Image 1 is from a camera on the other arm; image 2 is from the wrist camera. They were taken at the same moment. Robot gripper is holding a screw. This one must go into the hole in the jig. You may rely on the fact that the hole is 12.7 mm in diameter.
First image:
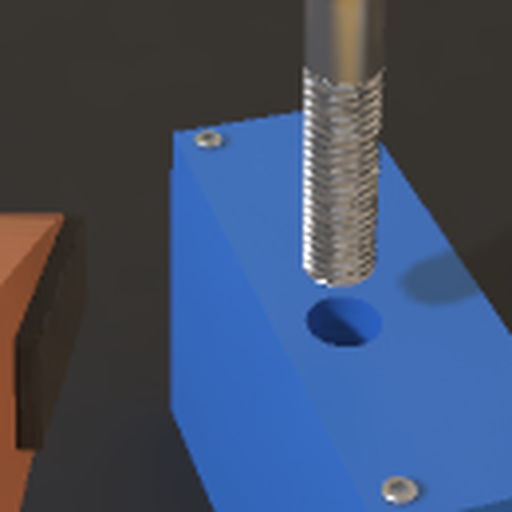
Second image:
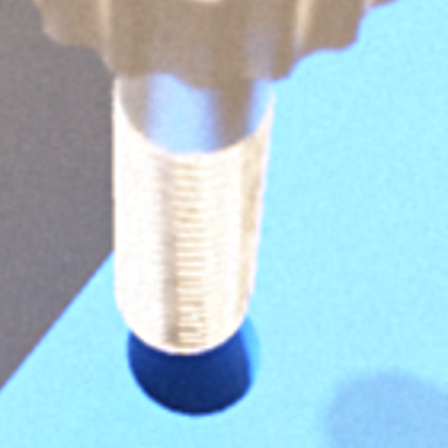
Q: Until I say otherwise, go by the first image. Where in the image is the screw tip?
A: (339, 264)
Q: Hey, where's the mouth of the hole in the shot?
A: (344, 321)
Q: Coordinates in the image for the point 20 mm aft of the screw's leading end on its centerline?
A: (341, 168)
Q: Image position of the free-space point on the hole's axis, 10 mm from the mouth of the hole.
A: (347, 274)
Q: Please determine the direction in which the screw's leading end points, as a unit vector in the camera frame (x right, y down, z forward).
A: [0.02, 0.80, 0.60]
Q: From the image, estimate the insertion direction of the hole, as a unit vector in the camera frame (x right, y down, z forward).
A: [-0.03, 0.84, 0.55]
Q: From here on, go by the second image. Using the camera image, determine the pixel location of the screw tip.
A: (183, 292)
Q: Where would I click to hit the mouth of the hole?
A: (194, 351)
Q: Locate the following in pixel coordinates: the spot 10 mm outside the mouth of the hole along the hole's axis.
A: (204, 312)
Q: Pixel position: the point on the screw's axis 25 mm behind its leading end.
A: (189, 173)
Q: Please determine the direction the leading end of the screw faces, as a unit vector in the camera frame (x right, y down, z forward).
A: [0.00, 0.50, 0.87]
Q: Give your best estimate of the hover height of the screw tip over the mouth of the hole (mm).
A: 13.3 mm
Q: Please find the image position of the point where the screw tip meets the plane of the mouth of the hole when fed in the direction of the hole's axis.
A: (170, 346)
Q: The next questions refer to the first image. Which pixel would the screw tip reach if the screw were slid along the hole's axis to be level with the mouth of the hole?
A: (334, 327)
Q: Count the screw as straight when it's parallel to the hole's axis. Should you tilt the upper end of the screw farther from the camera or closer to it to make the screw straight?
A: farther
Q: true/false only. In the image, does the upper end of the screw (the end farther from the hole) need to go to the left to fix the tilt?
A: false
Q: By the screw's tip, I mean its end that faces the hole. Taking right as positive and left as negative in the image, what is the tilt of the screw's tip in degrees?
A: 2.0°
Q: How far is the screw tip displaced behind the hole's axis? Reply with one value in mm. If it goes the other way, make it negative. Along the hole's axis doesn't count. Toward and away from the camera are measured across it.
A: -1.7
